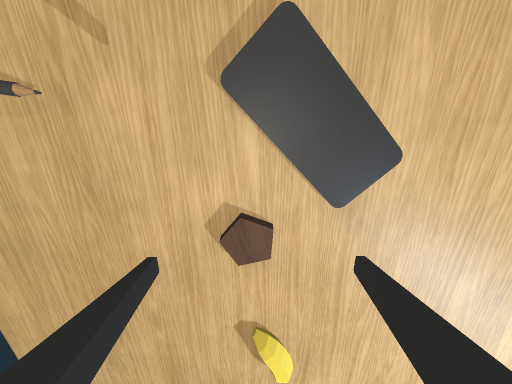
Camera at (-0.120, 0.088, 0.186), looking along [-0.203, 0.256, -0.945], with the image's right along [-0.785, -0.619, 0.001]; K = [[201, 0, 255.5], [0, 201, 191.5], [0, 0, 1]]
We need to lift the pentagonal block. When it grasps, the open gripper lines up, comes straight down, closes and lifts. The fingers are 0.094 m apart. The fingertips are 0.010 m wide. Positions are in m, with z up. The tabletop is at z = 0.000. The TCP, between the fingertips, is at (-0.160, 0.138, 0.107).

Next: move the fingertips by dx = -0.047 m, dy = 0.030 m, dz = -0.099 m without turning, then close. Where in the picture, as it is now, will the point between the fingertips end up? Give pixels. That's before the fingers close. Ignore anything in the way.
(274, 241)

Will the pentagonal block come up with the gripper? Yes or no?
No

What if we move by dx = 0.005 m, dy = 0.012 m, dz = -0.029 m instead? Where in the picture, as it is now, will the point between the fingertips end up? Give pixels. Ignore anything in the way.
(238, 241)

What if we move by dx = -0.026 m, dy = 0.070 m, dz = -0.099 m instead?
(234, 257)
